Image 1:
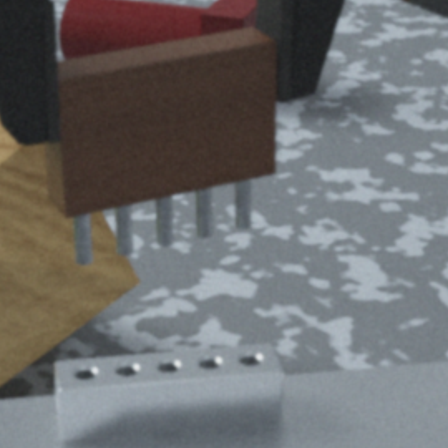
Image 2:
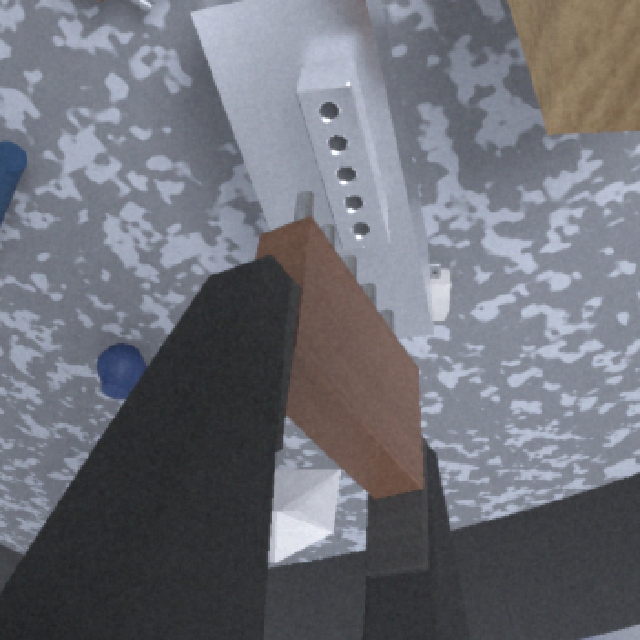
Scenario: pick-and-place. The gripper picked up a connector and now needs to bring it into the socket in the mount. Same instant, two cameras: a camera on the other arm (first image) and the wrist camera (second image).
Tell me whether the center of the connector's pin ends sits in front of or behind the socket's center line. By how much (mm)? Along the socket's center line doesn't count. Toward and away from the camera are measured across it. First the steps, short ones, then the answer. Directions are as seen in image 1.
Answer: Image 1: leading end at (165, 243), socket at (168, 366)
Image 2: leading end at (349, 261), socket at (346, 175)
Let g be the gap along the axis, d the offset away from image 1's camera, and s the offset to the right in image 1
s ≈ -0.4 mm
In image 1 it looks 22.6 mm out along the axis: 0.85 g + 0.53 d = 22.6
In image 2 it looks 1.6 mm across the axis (right is positive): 0.99 d + 0.11 s = 1.6
Solving: g = 25.6 mm, d = 1.7 mm
Answer: Behind, 1.7 mm

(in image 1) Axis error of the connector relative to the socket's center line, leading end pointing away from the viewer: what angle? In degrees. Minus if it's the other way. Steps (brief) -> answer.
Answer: If it were straight, the connector would be seen about 63° from end-on
It's seen about 63° from end-on
Its back end leans 63 - 63 = 0°
Answer: 0

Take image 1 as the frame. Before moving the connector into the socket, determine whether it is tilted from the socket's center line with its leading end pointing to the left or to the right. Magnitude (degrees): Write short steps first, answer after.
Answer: Leading end at (165, 243)
30 mm back along its center line: (160, 89)
If it were straight, that would be at (164, 90)
The difference has a component of 4.0 px to the left
At about 5.72 px/mm, that's 4.0 / 5.72 = 0.7 mm
Its back end leans asin(0.7 / 30) = 1° that way, so its leading end points to the right
Answer: Right, 1°

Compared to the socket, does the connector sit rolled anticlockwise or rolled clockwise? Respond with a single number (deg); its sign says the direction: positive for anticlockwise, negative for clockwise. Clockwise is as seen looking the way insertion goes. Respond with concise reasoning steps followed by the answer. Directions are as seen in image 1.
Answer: Across its leading end, its midline runs from (76, 263) to (250, 224)
Matched to the socket, that would run from (70, 252) to (258, 234)
So it's rolled about 15° anticlockwise
Answer: 15
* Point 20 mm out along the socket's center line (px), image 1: (167, 274)
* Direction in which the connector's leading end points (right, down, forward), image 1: [0.04, 0.88, 0.47]
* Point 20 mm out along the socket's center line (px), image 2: (341, 241)
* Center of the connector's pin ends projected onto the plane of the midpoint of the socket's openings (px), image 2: (353, 173)
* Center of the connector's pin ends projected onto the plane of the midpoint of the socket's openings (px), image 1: (166, 361)
